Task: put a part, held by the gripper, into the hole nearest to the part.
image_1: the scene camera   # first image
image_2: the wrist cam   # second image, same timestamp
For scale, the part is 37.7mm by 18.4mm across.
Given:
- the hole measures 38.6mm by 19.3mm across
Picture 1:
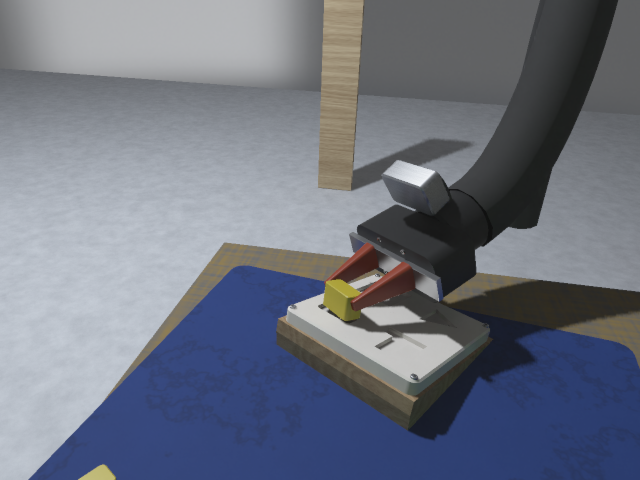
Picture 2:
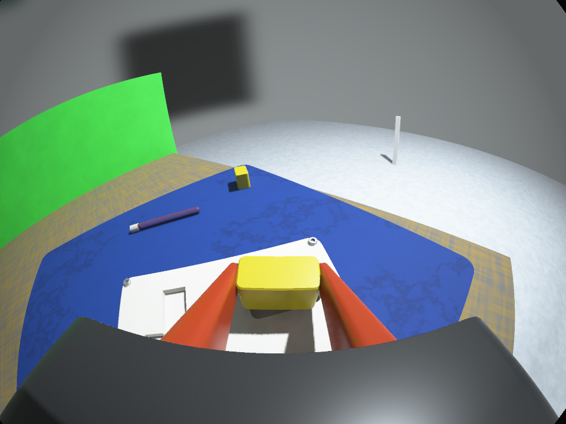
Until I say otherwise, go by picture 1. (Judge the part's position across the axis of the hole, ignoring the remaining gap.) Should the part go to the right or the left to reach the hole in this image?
The left
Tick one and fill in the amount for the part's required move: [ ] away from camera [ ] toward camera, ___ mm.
Away from camera, 1 mm
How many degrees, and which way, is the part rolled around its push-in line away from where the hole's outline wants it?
16° clockwise.
